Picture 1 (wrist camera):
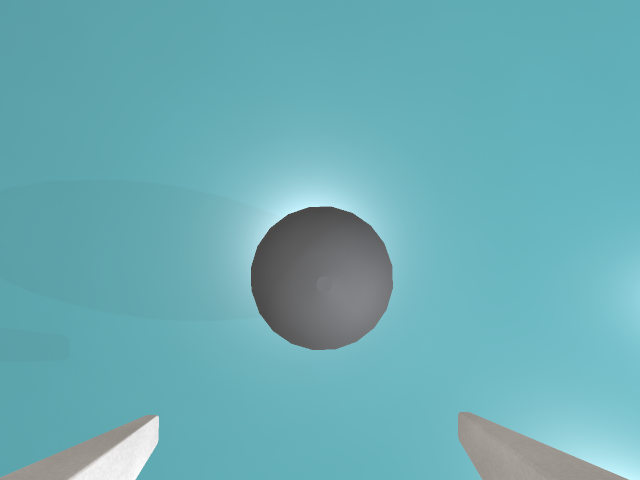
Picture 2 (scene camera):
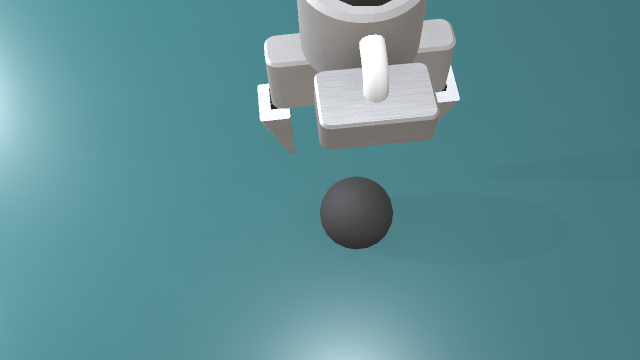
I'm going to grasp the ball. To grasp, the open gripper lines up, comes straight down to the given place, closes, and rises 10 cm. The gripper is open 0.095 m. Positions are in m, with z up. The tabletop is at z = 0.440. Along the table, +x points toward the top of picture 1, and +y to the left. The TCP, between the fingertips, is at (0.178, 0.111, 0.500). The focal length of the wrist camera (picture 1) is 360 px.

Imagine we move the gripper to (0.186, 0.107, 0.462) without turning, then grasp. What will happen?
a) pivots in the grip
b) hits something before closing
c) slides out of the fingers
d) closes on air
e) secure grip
d

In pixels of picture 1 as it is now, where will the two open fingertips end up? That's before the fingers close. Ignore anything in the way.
(207, 363) and (430, 362)

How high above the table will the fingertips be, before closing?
0.022 m

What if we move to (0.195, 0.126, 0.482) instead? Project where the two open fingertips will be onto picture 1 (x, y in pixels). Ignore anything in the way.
(138, 358) and (397, 357)

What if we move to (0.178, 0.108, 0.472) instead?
(197, 392) and (437, 390)
